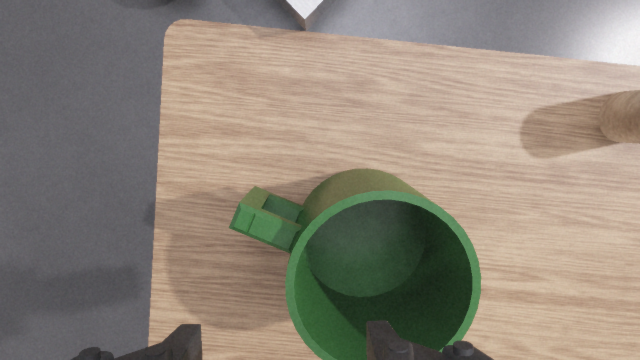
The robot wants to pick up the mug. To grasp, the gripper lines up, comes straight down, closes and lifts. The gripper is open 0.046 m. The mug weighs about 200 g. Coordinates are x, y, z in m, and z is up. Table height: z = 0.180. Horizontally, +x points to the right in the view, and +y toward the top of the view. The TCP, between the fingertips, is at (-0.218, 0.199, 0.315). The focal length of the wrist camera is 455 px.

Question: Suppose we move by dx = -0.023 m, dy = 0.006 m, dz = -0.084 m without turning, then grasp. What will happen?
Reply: A finger hits the mug on the way in.
